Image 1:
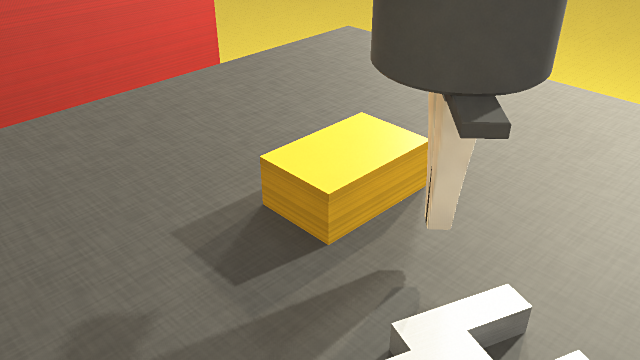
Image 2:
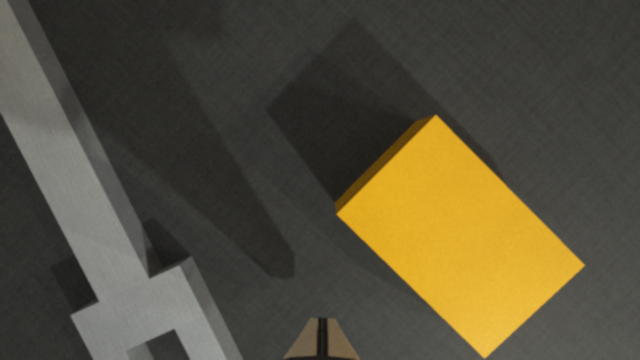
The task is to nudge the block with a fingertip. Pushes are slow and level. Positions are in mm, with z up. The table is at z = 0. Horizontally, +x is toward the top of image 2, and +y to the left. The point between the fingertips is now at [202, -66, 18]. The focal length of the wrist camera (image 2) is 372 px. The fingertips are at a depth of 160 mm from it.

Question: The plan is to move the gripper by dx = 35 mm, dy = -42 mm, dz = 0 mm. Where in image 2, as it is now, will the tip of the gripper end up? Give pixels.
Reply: [422, 251]

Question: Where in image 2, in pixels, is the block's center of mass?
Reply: [447, 231]

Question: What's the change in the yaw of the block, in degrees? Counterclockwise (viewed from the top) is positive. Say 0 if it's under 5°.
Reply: 0

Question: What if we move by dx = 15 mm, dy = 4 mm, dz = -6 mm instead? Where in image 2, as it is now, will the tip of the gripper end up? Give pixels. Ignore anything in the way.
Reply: [313, 290]

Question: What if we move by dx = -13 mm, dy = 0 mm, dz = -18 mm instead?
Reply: [322, 339]
